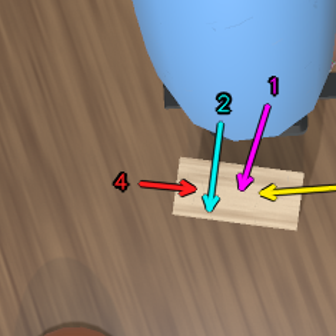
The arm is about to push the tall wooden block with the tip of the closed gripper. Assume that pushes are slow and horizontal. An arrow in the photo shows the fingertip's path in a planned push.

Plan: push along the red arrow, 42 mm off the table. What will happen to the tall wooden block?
It slides along with almost no turn.

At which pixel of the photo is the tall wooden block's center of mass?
[242, 194]

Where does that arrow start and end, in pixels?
From [141, 183] to [193, 189]
